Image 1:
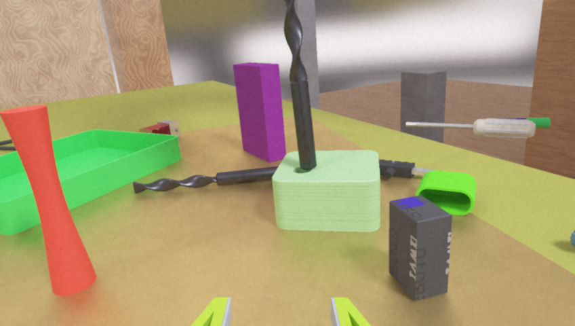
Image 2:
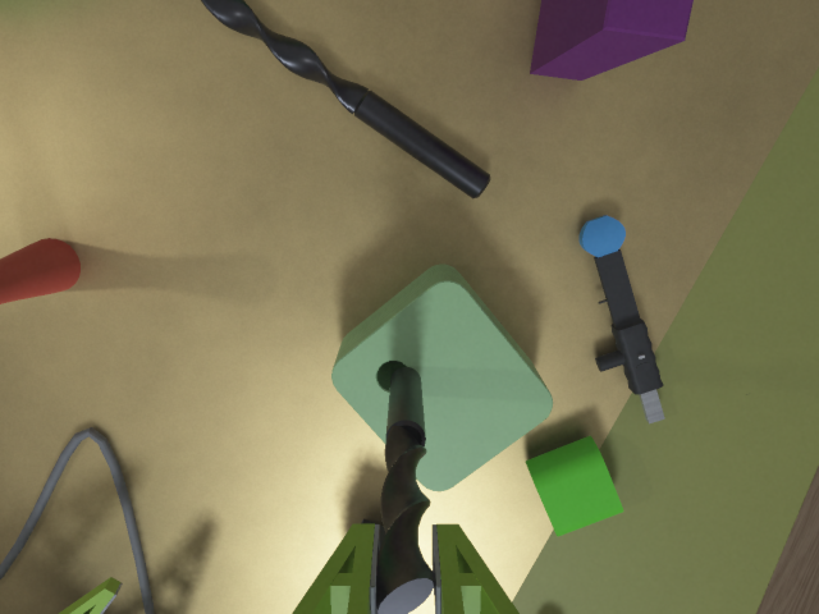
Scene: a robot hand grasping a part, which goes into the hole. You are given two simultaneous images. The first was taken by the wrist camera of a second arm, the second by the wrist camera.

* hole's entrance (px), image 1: (302, 169)
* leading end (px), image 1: (308, 167)
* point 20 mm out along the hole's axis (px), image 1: (299, 137)
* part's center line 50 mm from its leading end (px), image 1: (299, 84)
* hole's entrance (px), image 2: (393, 376)
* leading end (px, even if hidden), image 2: (405, 380)
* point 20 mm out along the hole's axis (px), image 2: (392, 399)
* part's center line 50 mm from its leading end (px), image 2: (405, 437)
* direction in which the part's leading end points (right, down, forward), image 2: [0.00, -0.16, 0.99]
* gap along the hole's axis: 0.04 cm
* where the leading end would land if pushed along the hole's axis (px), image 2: (405, 380)
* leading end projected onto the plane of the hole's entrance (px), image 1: (308, 168)

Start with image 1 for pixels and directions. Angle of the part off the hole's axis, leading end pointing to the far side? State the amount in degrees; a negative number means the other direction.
-3

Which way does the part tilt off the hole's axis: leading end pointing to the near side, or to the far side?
near side

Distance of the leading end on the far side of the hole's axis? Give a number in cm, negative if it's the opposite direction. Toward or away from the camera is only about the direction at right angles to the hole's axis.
0.17

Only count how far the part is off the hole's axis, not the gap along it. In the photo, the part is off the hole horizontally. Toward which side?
The right side

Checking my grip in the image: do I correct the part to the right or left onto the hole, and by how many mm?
Left, 4.1 mm

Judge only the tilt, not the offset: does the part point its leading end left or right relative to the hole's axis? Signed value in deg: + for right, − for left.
3

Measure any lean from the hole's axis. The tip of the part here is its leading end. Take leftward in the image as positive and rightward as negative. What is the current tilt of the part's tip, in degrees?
-3°
